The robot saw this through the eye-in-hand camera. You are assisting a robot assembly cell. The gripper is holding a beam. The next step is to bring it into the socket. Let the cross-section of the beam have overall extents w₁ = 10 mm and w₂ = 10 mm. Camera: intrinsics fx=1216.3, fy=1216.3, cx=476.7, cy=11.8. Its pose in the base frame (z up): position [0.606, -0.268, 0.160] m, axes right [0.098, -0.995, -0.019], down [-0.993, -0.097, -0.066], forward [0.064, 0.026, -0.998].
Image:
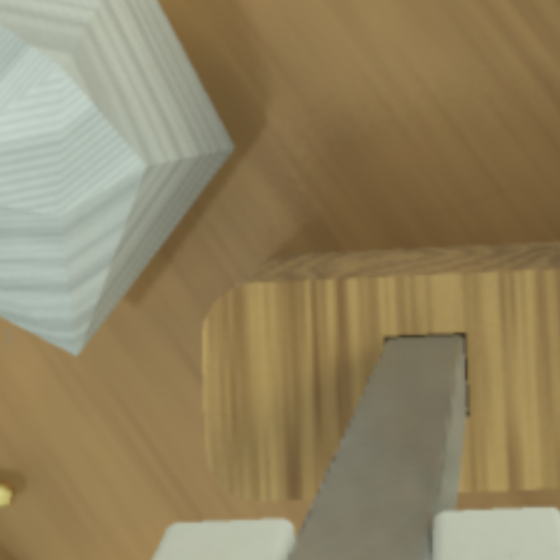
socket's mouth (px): [426, 376]
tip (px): [426, 376]
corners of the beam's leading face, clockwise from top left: [385, 338], [463, 335], [467, 414], [388, 418]
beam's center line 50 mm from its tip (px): [391, 510]
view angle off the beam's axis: 13°
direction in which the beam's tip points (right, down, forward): [0.02, 0.07, 1.00]
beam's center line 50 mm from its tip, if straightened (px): [391, 510]
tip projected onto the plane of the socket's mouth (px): [426, 376]
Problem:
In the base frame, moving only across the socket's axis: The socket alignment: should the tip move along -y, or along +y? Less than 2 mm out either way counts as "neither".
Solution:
neither
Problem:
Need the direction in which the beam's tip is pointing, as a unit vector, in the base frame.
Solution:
[0.00, 0.00, -1.00]
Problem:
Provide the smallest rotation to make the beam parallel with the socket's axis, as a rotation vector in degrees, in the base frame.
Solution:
[0, 0, 0]
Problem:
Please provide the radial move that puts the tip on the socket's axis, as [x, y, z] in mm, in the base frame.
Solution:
[0.0, 0.0, 0.0]
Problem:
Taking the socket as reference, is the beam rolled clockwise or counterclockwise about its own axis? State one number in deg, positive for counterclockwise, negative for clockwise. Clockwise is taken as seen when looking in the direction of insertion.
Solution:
0
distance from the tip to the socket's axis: 0.0 mm
